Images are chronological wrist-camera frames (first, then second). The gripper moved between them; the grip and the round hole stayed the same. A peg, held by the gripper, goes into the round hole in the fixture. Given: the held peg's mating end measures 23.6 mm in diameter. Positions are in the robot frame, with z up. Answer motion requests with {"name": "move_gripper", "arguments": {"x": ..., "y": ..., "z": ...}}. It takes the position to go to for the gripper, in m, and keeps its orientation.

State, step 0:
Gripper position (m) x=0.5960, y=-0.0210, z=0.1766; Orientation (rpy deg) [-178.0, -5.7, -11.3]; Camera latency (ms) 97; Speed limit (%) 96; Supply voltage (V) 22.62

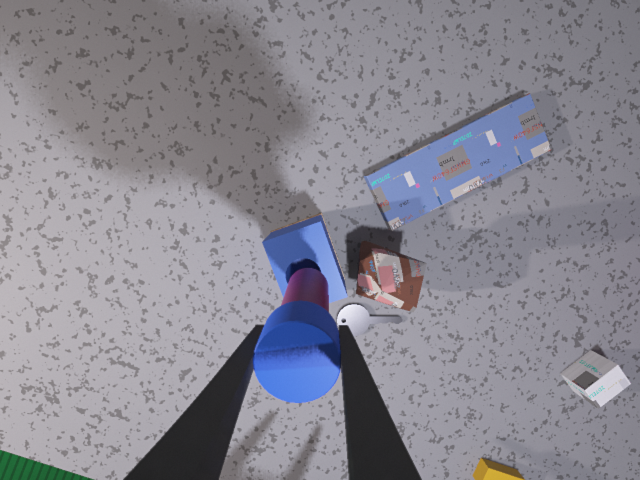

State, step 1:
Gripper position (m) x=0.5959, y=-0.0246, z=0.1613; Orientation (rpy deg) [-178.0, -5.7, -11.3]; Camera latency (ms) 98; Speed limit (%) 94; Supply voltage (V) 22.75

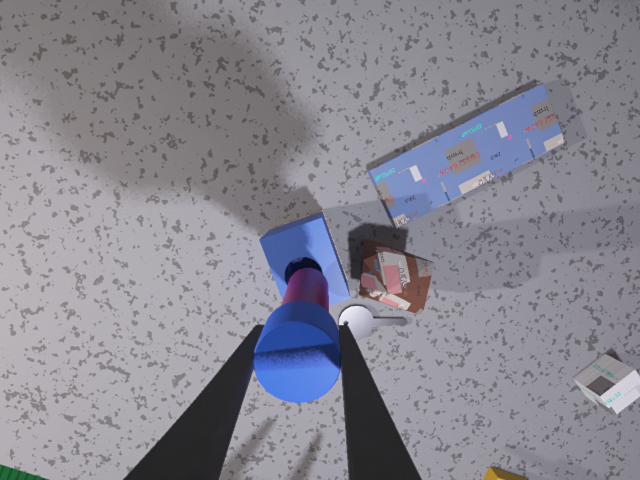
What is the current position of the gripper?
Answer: x=0.5959, y=-0.0246, z=0.1613
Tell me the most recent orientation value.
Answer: [-178.0, -5.7, -11.3]
